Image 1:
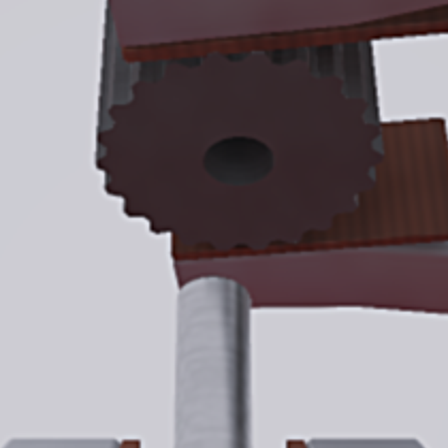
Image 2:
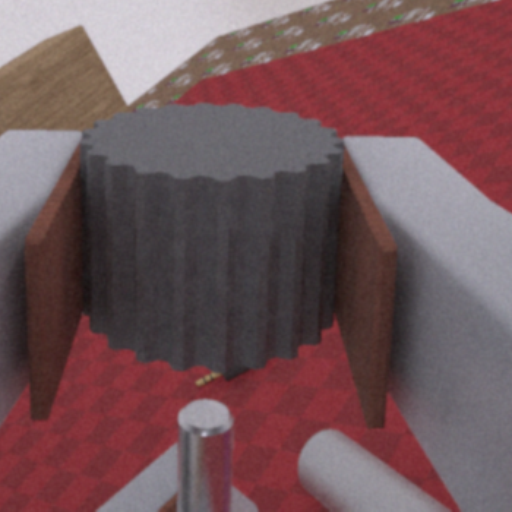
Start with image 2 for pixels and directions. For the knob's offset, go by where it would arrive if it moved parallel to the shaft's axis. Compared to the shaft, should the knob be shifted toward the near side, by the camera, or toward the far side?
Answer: Toward the far side, 2.5 mm.
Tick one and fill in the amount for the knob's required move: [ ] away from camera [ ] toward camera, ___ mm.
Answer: Away from camera, 2.5 mm
